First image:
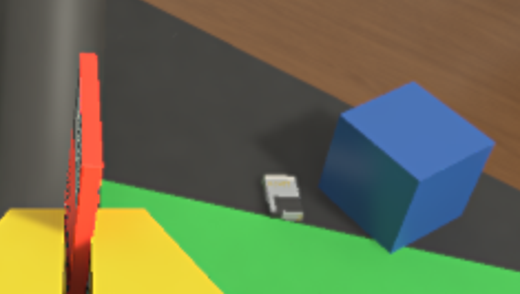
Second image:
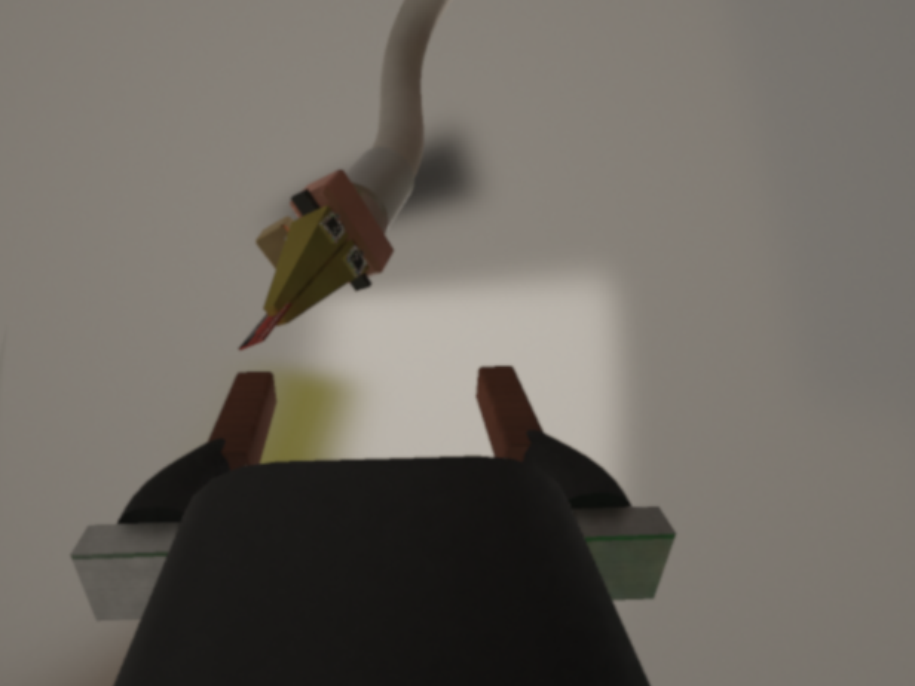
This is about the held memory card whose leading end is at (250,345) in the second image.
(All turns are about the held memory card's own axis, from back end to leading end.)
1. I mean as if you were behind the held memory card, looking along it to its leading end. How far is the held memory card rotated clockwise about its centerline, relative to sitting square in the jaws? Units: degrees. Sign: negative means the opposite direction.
+6
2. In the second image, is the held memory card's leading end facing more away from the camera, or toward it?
Toward
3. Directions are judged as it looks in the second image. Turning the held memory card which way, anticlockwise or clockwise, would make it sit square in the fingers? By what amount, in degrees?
Clockwise, 6°
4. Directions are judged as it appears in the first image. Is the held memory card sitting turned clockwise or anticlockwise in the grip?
Clockwise
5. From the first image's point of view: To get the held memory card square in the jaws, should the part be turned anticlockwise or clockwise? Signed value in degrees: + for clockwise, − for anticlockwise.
-6
